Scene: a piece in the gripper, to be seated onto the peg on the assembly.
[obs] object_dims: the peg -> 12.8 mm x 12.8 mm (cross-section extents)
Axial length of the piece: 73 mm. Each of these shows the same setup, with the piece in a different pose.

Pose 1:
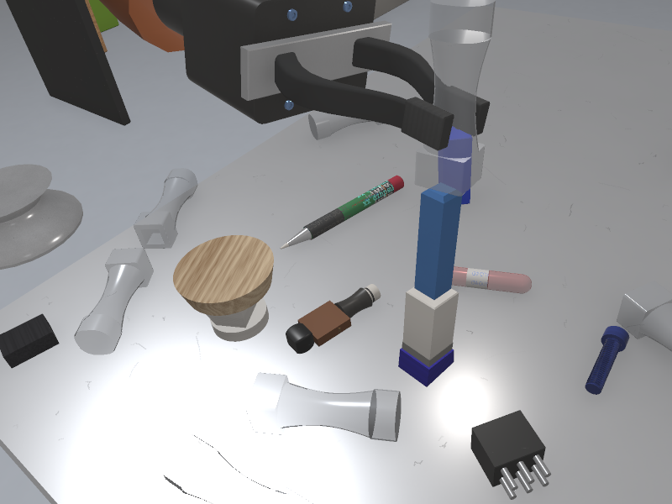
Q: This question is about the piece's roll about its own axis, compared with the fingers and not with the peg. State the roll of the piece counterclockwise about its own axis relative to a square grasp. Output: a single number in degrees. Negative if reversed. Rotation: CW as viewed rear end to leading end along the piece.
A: 13
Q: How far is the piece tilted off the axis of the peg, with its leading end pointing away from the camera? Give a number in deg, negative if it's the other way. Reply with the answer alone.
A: -2
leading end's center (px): (448, 180)
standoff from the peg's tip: 4.5 mm

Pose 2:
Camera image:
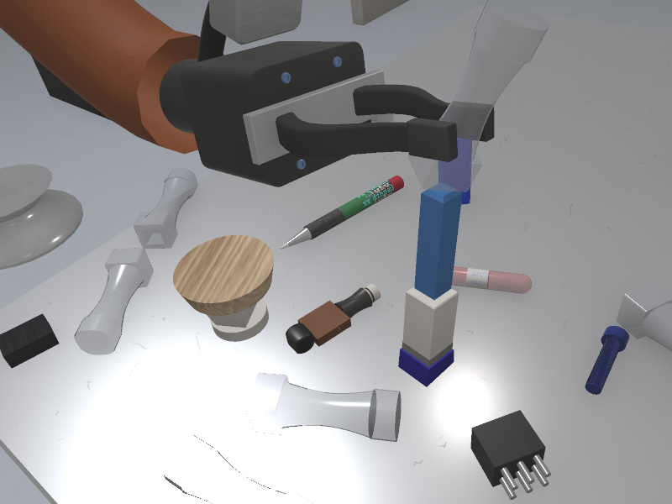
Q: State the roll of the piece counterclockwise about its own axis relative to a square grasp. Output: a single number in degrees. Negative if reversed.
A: -31
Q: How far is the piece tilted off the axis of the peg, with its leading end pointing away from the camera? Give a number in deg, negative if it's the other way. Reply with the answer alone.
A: 6
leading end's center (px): (437, 174)
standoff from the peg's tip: 6.6 mm
